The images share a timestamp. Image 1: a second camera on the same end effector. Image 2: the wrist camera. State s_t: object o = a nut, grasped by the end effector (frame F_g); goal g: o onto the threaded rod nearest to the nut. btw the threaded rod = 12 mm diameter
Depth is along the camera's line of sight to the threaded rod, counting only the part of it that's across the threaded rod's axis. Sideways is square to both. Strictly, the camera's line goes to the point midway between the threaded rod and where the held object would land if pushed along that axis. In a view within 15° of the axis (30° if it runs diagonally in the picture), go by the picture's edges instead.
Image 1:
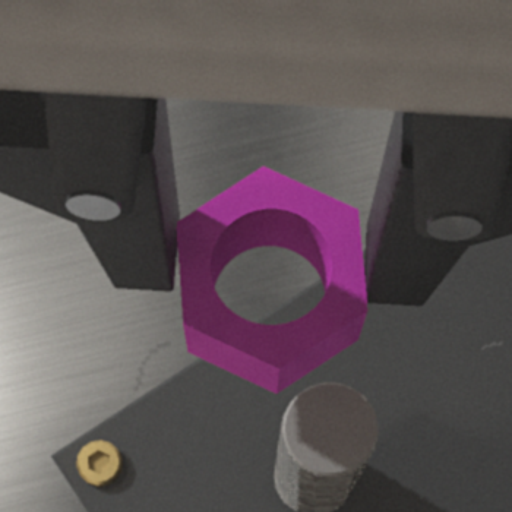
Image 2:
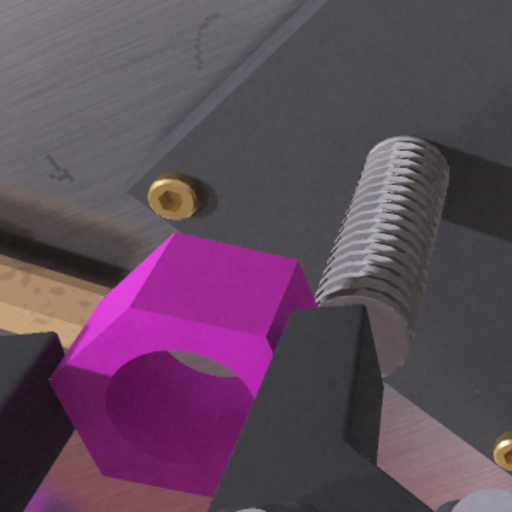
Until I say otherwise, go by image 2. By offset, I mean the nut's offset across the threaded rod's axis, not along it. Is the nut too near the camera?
Yes

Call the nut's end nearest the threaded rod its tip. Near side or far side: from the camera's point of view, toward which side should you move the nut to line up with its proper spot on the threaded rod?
Far side

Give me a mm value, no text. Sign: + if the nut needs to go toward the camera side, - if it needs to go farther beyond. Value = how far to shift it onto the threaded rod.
-7

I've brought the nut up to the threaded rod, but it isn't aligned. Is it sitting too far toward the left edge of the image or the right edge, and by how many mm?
The left edge, 13 mm
